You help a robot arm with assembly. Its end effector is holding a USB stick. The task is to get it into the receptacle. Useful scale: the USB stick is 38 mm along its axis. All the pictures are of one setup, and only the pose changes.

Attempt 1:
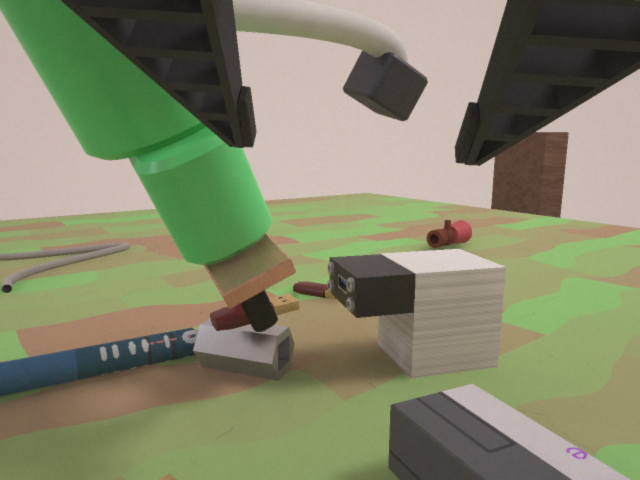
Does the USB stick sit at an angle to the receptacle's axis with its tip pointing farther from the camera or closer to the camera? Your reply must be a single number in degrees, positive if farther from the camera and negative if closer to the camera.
6.5
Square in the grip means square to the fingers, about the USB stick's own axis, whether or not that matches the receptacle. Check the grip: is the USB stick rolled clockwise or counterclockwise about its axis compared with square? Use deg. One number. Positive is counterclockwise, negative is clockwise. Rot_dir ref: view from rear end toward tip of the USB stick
11.9
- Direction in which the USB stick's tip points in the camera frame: [0.90, -0.20, 0.38]
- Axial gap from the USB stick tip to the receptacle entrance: 23.8 mm

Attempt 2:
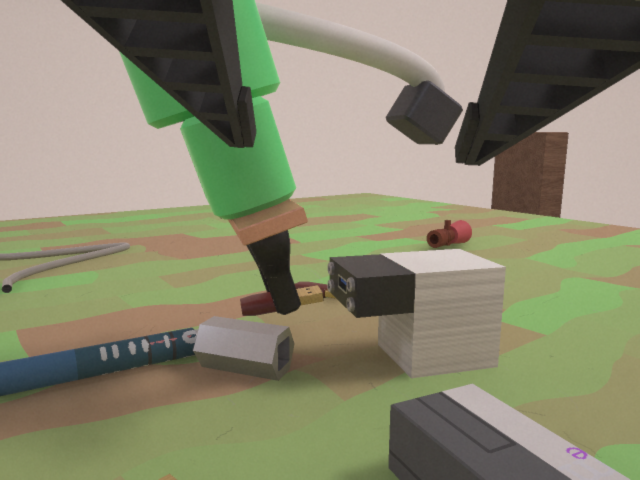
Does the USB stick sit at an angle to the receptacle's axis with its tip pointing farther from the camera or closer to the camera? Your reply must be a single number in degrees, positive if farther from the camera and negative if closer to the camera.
-6.7
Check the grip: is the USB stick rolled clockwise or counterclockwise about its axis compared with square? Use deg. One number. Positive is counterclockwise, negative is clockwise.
0.3
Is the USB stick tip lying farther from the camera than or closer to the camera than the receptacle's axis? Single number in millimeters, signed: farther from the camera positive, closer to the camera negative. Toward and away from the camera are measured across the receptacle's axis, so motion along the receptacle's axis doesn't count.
4.4
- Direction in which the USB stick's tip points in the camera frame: [0.97, -0.16, 0.16]
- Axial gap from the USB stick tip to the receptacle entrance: 9.7 mm

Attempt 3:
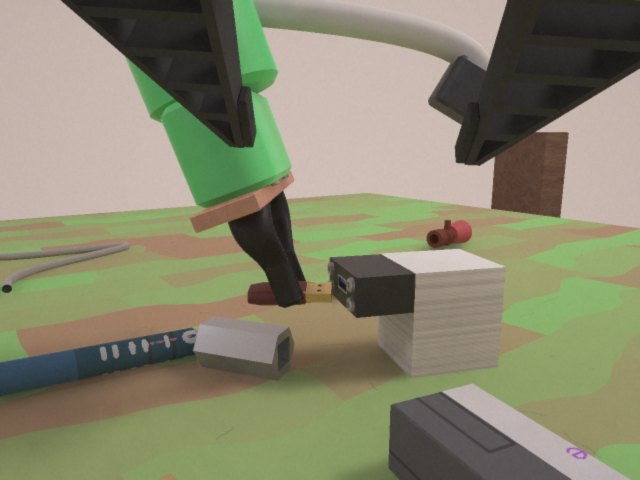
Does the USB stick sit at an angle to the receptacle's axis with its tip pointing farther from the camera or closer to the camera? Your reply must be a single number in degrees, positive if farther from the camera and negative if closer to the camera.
-18.6
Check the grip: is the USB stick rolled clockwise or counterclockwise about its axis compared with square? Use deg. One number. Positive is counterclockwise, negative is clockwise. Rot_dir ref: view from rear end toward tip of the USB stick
-9.8
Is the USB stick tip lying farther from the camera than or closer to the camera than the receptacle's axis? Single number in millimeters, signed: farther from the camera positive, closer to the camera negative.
-6.5
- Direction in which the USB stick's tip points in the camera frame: [1.00, -0.03, -0.06]
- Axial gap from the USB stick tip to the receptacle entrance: 7.3 mm

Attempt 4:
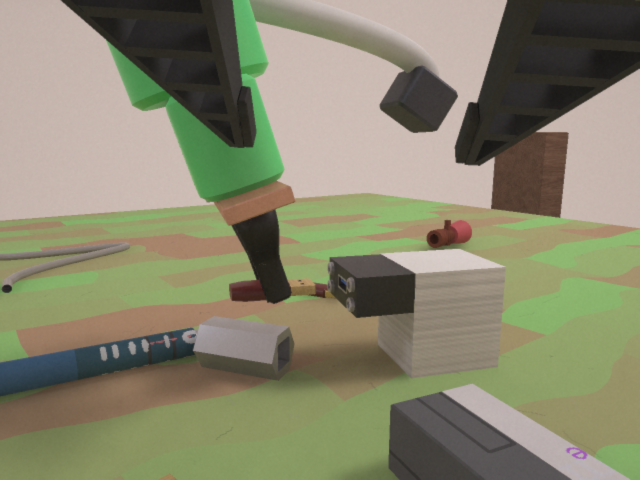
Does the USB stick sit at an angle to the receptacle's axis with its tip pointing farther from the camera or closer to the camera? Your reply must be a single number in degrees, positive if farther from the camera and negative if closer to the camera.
0.0
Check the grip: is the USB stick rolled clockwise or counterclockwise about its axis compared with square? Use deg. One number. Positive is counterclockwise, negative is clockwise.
0.0
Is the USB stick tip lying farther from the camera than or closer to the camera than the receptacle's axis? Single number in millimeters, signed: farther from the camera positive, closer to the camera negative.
0.0
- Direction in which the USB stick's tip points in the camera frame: [0.96, -0.05, 0.27]
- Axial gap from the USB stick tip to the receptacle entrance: 14.6 mm
